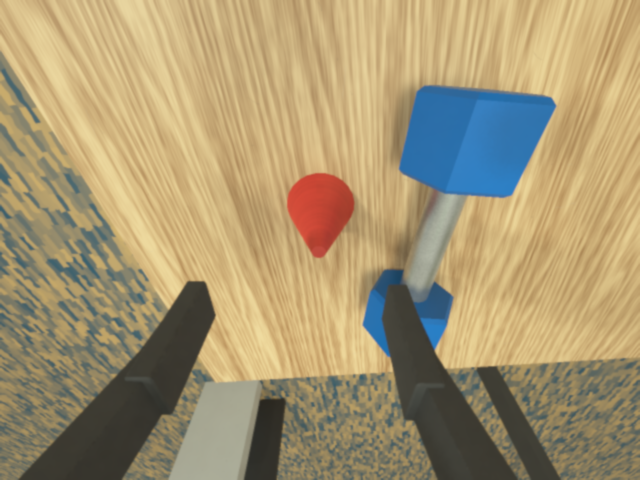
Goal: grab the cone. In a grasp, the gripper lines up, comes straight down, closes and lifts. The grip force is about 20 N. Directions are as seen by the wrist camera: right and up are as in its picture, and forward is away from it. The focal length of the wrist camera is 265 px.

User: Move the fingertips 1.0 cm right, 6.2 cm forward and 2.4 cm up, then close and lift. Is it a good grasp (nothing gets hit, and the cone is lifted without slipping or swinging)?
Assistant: Yes

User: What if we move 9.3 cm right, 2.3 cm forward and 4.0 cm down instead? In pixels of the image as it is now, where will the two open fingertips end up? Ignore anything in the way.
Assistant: (417, 368) and (561, 371)

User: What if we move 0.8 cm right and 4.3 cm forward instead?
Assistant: (256, 282) and (379, 284)

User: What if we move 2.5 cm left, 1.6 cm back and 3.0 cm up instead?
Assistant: (123, 224) and (324, 227)

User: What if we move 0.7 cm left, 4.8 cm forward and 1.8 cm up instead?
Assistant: (233, 250) and (353, 252)
